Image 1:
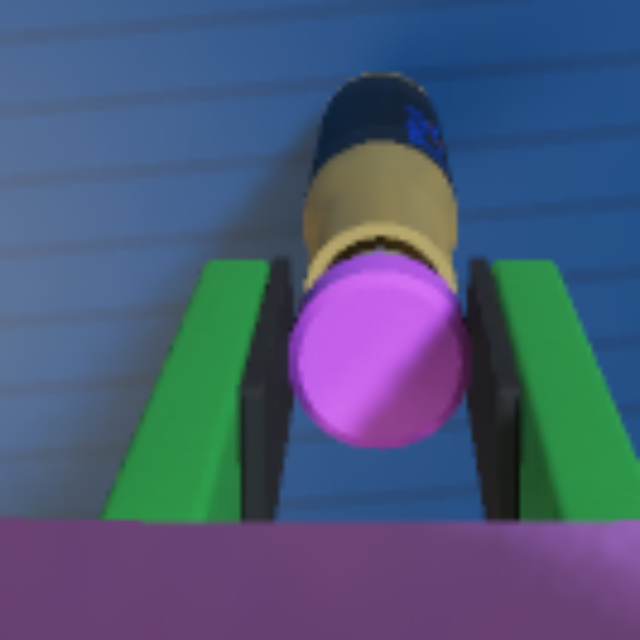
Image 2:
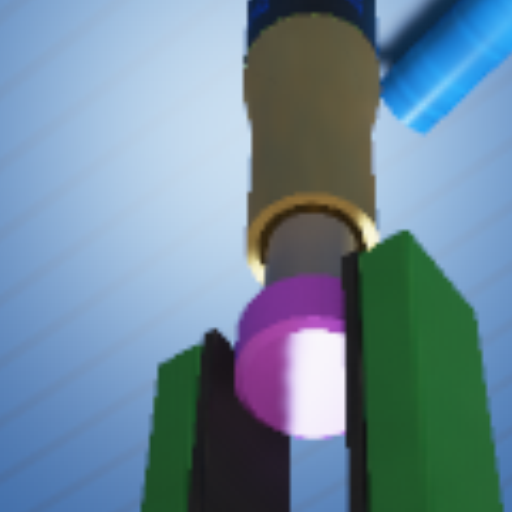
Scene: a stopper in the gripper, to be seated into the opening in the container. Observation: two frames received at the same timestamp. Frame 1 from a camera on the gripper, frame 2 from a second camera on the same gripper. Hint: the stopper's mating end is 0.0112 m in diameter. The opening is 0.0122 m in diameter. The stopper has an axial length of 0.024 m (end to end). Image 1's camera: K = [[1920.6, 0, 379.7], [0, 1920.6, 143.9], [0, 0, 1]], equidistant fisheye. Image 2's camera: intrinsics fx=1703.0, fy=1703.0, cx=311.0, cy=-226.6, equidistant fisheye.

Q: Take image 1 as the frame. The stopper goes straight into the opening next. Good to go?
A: Yes. It's lined up and straight, so push it straight in.
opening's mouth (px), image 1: (380, 298)
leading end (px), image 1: (380, 298)
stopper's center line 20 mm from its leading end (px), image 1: (380, 350)
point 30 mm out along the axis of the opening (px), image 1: (380, 382)
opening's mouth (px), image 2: (312, 248)
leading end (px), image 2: (312, 249)
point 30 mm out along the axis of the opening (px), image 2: (312, 419)
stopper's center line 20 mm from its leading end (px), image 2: (312, 358)
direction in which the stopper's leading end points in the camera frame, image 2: [0.00, -0.31, 0.95]
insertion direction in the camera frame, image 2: [0.00, -0.31, 0.95]
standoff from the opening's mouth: 0.2 mm
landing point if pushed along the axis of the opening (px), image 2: (312, 248)
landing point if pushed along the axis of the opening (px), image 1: (380, 298)
